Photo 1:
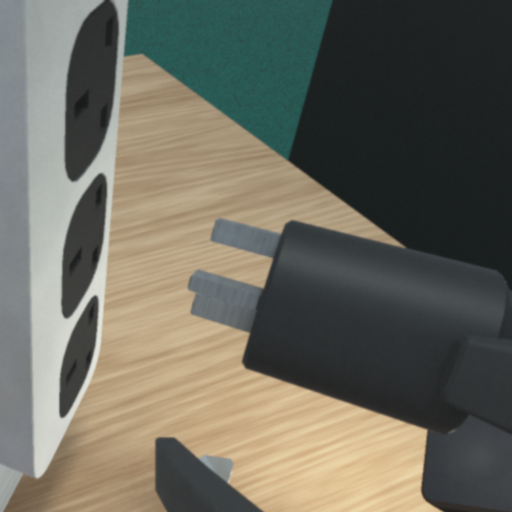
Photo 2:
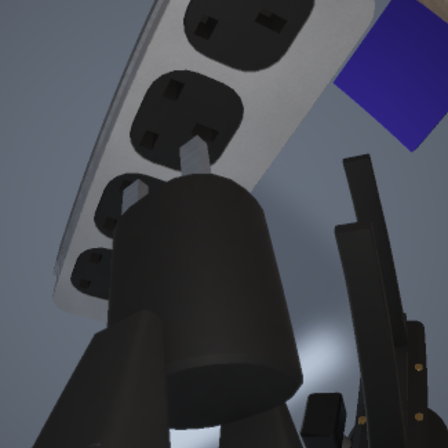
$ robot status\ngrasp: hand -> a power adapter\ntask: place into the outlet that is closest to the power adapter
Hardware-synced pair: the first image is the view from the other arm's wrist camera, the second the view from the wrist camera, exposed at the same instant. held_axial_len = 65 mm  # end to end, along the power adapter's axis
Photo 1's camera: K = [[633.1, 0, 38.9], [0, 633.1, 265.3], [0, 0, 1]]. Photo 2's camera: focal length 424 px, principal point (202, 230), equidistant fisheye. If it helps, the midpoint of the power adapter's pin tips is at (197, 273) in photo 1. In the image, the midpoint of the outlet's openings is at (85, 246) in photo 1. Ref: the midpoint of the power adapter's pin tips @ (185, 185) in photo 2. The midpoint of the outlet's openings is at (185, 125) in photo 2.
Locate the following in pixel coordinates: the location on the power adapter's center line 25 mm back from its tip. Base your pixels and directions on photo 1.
(292, 301)

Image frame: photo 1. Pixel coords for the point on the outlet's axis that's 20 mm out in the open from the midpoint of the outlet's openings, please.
(152, 264)

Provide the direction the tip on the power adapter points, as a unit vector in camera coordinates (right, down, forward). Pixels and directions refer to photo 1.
[-0.89, -0.28, 0.35]

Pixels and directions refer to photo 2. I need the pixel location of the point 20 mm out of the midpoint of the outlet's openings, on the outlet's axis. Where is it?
(186, 158)

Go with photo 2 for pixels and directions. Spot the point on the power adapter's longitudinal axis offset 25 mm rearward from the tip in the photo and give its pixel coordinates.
(190, 249)

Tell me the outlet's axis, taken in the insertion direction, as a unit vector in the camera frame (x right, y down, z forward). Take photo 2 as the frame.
[-0.04, -0.71, 0.70]

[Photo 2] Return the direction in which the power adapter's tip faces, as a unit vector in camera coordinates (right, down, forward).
[-0.08, -0.73, 0.68]

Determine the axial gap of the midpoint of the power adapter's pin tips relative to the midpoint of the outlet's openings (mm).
32

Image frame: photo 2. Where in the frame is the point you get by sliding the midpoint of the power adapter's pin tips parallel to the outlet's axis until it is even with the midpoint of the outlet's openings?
(184, 127)

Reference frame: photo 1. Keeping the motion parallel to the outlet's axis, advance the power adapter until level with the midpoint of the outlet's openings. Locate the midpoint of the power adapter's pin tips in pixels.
(85, 243)

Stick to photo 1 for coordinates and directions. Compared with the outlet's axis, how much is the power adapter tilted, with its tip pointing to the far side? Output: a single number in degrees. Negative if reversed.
+2

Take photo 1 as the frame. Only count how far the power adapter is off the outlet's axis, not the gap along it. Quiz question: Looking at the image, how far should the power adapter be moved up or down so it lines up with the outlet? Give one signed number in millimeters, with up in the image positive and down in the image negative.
-1 mm

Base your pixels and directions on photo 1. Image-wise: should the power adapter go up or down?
Down

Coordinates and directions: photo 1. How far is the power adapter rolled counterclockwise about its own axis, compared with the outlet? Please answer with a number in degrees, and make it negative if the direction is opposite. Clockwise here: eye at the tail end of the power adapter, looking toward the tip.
-25

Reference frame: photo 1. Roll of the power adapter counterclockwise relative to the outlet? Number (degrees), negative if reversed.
-25

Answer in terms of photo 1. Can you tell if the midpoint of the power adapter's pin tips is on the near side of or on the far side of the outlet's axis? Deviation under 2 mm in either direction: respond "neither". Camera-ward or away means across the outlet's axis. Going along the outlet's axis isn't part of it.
neither
